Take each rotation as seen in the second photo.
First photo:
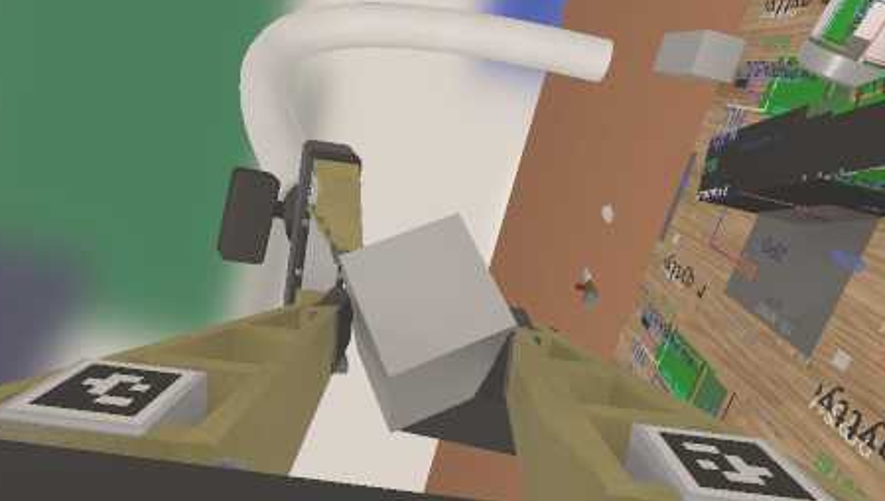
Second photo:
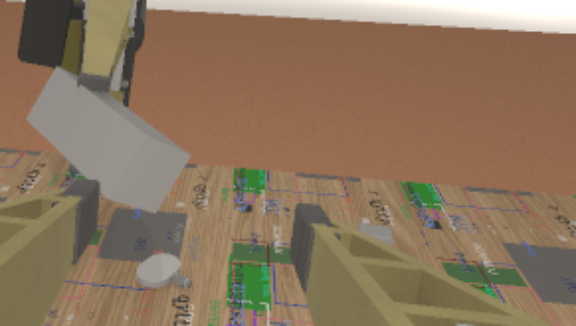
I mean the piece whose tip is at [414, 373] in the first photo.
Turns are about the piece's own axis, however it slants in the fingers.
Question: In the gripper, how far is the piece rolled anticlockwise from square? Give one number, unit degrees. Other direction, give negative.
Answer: -29.6

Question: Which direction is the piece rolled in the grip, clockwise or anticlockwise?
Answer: clockwise

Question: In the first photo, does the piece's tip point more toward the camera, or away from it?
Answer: away
